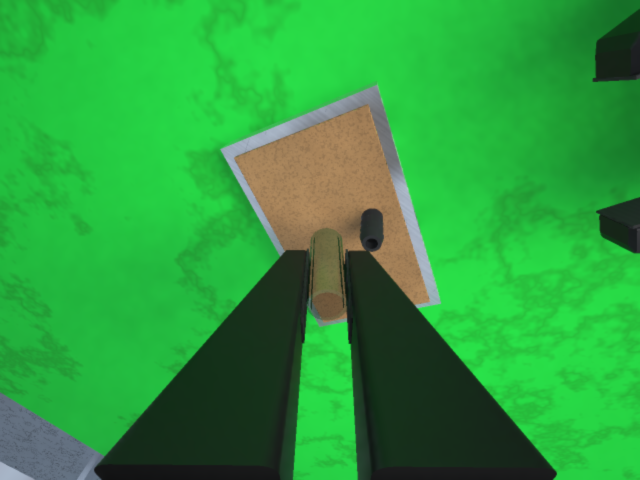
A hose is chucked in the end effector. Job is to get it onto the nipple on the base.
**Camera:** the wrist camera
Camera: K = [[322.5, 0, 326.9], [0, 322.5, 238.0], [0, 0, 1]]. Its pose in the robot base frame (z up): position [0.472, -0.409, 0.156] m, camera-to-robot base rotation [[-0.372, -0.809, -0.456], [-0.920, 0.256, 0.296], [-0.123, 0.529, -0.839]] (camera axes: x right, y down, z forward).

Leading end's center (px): [326, 241]
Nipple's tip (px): [371, 243]
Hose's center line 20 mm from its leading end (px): [326, 269]
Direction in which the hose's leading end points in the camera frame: [-0.01, -0.53, 0.85]
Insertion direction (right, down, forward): [0.12, -0.53, 0.84]
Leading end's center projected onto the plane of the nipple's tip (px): [326, 240]
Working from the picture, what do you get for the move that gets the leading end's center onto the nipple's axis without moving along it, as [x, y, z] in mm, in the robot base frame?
[-7.5, -17.8, 0.0]
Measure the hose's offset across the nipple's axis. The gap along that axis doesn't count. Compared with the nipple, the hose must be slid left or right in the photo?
Right
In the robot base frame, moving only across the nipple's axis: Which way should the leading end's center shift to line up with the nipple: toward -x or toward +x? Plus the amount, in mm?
7 mm -x
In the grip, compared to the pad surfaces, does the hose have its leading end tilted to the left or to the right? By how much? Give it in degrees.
1° left
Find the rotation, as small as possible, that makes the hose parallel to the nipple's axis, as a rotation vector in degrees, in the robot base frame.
[-7, 2, 0]
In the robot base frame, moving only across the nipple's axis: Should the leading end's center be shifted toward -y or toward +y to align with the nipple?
-y
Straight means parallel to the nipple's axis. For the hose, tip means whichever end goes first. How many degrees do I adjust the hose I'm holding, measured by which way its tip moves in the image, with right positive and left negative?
8°
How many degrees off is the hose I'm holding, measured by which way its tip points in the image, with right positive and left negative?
-8°
